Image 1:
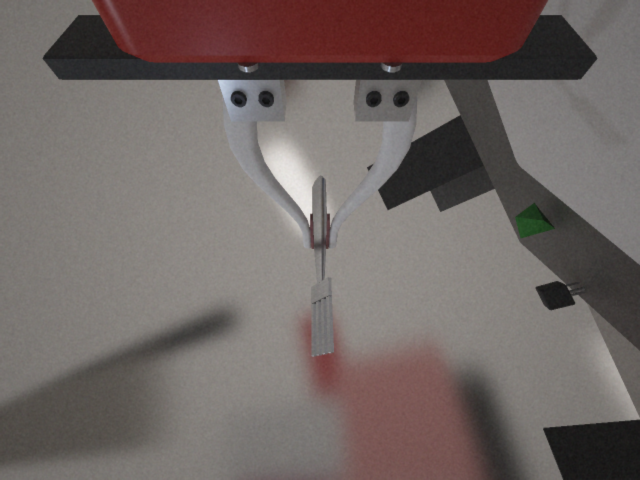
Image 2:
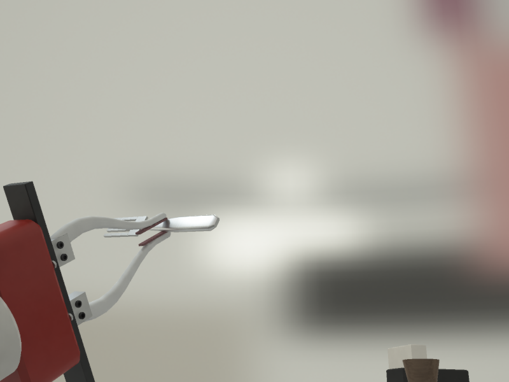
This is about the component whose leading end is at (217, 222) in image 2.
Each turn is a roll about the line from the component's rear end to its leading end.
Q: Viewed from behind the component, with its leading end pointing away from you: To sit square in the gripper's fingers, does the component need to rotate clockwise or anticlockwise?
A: Anticlockwise

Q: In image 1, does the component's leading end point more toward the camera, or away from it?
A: Away

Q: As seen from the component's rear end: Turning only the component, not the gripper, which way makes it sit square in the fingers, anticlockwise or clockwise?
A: Anticlockwise

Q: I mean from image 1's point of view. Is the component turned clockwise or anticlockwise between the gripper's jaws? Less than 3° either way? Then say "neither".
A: Clockwise
